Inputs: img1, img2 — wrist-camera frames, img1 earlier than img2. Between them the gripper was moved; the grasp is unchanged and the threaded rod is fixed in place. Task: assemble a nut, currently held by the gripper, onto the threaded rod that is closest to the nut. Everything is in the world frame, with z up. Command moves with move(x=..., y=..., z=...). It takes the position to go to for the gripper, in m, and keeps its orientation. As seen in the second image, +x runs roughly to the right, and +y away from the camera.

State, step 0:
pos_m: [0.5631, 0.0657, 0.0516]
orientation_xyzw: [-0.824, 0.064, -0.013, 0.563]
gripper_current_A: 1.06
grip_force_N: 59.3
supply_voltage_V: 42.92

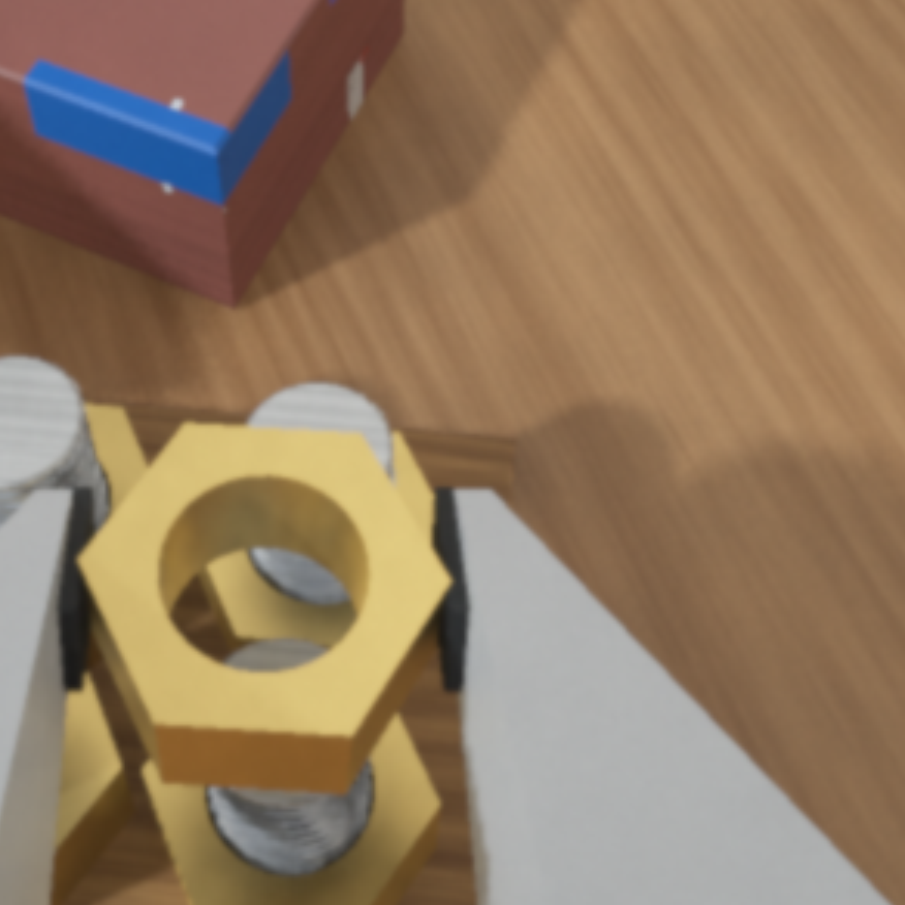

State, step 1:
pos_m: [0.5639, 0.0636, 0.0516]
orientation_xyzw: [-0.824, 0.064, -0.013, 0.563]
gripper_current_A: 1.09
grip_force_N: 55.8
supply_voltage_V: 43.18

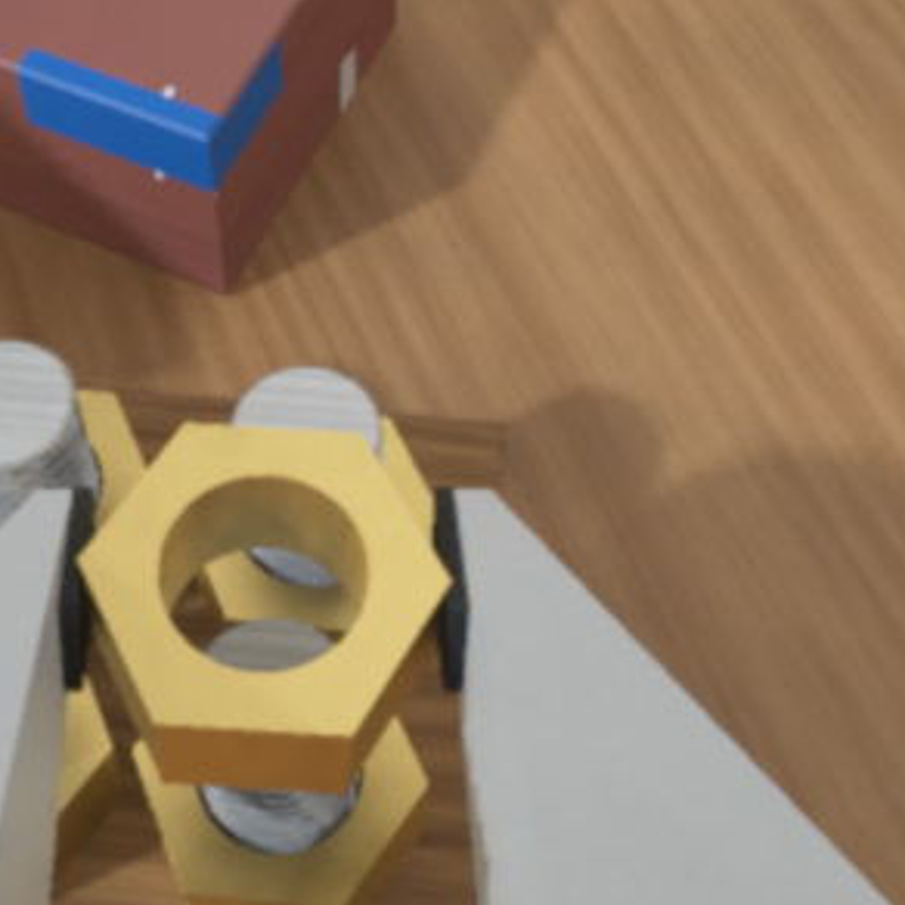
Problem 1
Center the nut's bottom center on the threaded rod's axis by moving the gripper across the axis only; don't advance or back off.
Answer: move(x=0.5638, y=0.0633, z=0.0516)
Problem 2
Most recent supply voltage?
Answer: 43.18 V
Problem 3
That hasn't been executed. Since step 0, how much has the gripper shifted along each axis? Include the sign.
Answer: [0.0008, -0.0021, 0.0000]
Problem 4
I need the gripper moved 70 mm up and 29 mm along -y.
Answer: move(x=0.5639, y=0.0346, z=0.1216)
